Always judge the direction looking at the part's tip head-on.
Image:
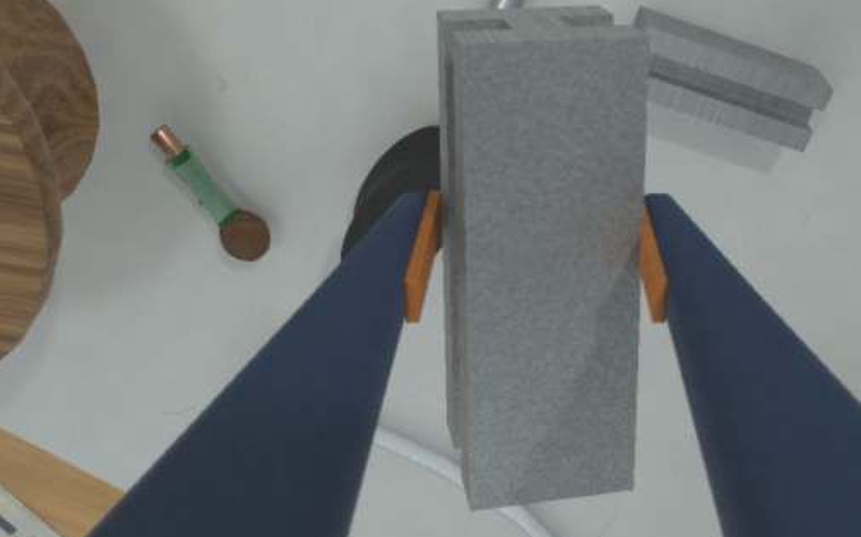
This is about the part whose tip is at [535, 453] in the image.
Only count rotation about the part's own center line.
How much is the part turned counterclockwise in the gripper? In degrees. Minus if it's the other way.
-12
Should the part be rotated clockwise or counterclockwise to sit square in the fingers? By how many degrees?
counterclockwise, 12 degrees
